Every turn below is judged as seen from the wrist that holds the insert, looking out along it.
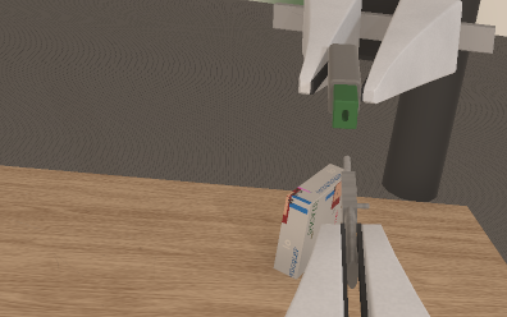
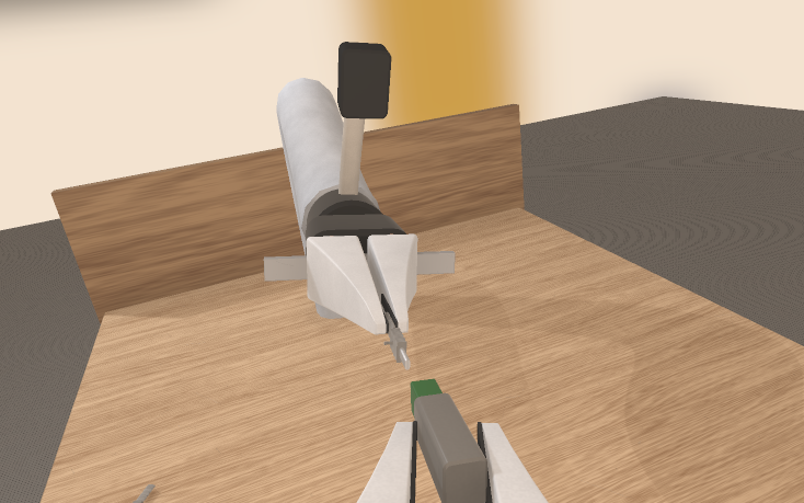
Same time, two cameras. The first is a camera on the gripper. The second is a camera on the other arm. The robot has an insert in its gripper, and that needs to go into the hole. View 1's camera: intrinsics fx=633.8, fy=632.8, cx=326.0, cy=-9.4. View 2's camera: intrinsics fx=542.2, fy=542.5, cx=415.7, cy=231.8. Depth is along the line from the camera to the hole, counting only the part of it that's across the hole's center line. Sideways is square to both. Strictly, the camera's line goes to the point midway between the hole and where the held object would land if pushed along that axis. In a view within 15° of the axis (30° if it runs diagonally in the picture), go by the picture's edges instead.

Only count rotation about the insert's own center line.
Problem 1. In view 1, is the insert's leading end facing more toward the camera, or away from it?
away
